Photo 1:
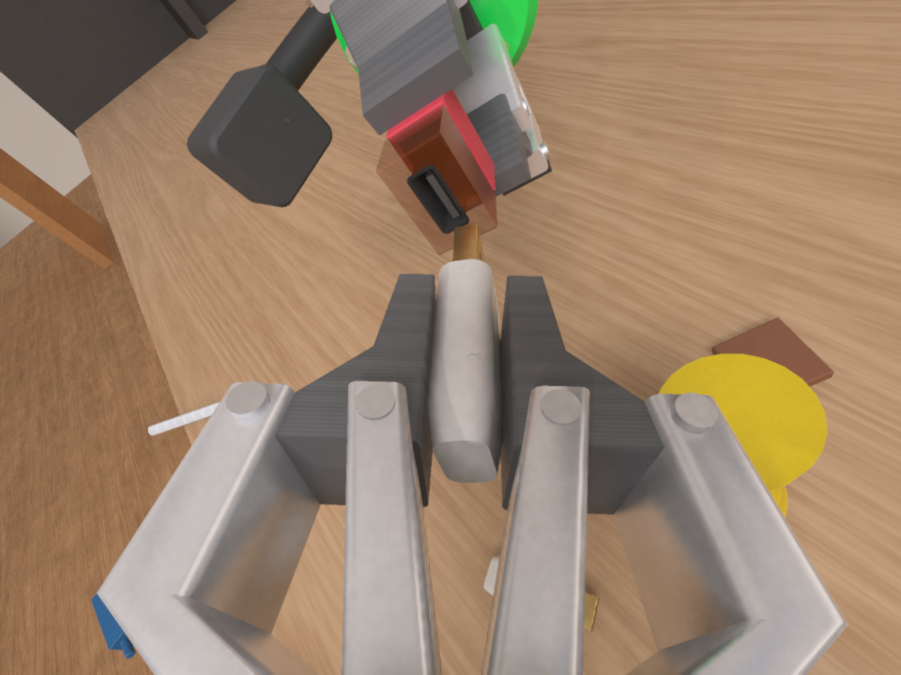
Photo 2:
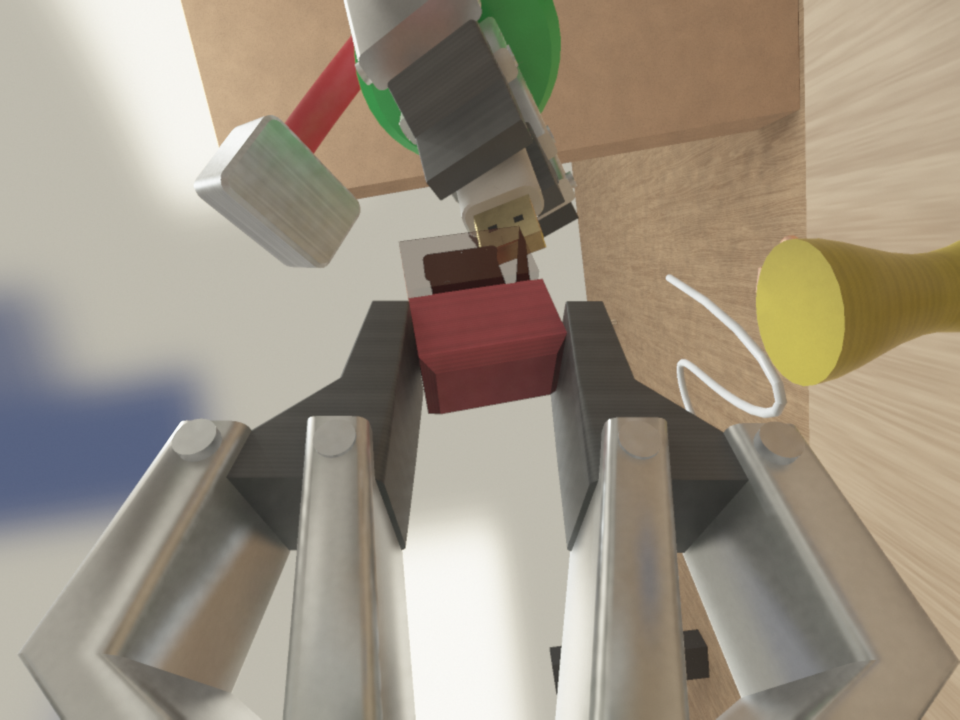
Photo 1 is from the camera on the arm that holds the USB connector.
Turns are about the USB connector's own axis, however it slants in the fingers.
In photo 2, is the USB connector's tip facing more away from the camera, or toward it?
toward
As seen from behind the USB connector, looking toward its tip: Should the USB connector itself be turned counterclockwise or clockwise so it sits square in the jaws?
clockwise
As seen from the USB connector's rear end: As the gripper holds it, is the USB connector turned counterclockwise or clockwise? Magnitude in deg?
11° counterclockwise
